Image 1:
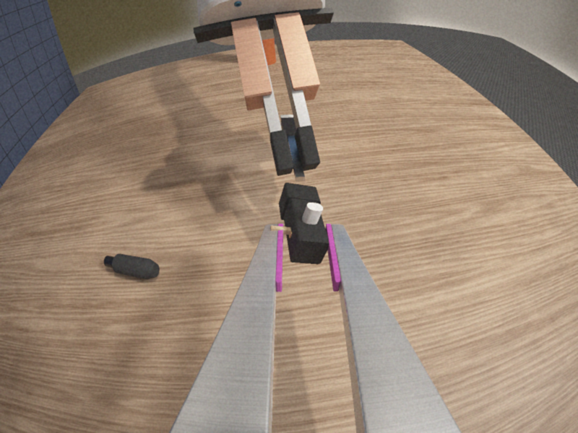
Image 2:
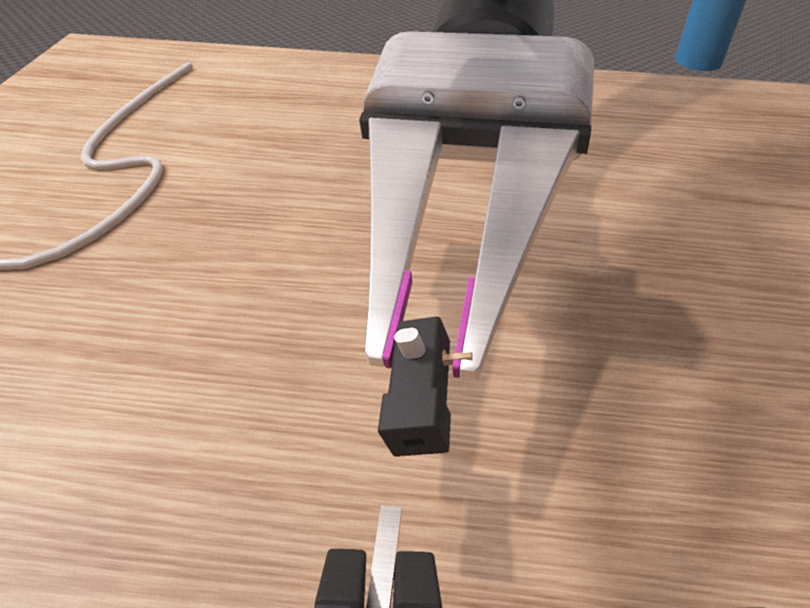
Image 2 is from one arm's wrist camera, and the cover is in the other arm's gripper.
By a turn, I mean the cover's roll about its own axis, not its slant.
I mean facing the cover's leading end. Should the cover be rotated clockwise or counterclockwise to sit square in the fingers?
clockwise
